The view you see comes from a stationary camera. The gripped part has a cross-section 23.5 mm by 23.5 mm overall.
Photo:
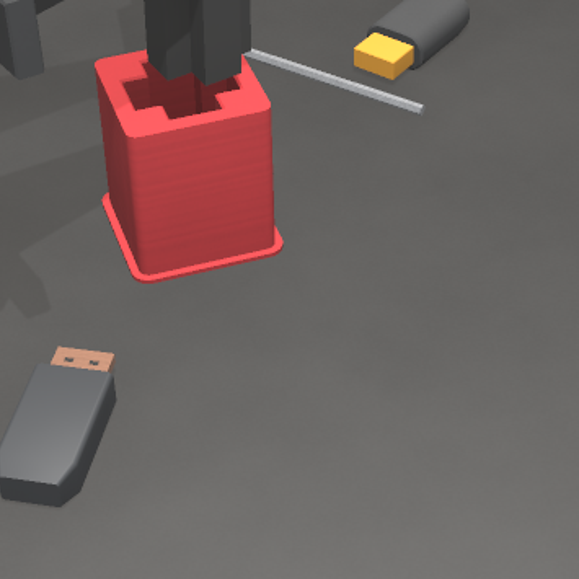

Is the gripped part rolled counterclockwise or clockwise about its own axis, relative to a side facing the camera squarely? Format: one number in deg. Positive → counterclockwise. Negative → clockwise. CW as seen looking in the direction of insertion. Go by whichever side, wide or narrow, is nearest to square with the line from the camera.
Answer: 29

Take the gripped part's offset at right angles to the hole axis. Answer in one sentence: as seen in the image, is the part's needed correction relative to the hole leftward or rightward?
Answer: Its needed correction is leftward.

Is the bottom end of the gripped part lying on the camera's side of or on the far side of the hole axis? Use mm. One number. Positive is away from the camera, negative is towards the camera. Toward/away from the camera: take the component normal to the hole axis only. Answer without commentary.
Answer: 2.8

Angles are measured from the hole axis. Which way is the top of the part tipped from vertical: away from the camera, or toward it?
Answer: toward

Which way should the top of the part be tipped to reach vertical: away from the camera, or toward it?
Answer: away

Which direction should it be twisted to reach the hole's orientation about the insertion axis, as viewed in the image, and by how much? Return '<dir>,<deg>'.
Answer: clockwise,14

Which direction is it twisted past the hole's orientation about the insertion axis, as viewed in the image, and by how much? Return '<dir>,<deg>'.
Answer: counterclockwise,14

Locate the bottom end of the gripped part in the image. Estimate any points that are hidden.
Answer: [199, 55]

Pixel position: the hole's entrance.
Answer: [180, 84]

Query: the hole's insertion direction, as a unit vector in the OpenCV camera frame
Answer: [0.05, 0.72, 0.69]

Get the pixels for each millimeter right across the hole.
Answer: 4.1

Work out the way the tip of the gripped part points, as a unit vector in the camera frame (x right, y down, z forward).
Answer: [0.02, 0.69, 0.72]

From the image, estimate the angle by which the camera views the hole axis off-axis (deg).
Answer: 57°

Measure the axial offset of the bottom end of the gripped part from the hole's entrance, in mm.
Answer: 5.9 mm

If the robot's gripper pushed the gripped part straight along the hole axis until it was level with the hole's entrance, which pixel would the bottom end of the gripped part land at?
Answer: [200, 76]

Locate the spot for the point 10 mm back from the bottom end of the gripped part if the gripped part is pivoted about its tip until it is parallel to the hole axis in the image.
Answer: [197, 20]

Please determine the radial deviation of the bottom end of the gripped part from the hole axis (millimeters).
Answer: 5.7 mm
